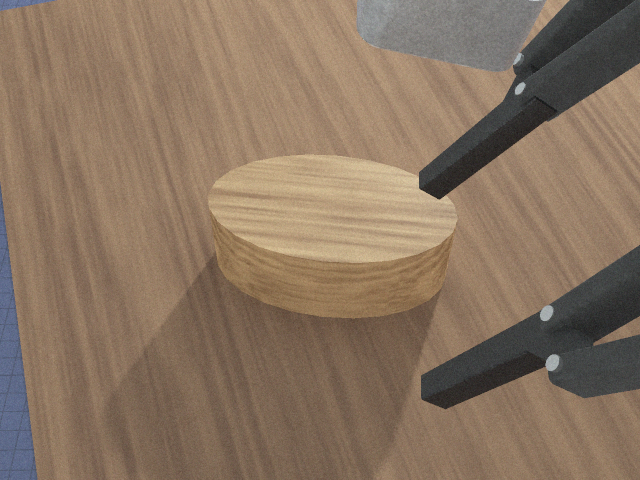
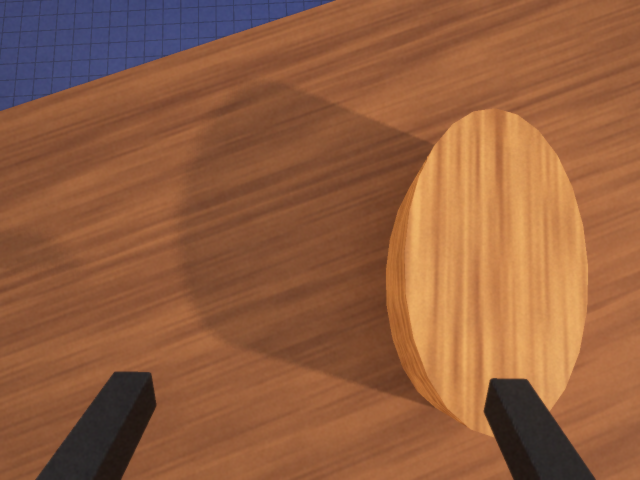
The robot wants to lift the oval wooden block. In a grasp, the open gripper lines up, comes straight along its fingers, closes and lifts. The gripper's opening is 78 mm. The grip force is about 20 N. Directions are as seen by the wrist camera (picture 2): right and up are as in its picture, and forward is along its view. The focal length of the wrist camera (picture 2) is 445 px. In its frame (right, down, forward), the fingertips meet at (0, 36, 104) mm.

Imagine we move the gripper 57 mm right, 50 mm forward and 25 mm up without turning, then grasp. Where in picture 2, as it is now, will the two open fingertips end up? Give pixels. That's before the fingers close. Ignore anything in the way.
(372, 270) and (597, 273)

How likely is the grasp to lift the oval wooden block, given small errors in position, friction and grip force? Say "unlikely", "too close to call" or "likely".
likely

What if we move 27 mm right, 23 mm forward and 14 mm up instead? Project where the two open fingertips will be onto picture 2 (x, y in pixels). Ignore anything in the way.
(279, 313) and (552, 317)

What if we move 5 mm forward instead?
(162, 382) and (478, 388)

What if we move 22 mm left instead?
(58, 390) and (390, 396)

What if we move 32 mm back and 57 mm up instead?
(80, 106) and (560, 113)

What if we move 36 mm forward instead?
(196, 351) and (443, 355)

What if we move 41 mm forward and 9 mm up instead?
(200, 319) and (439, 323)
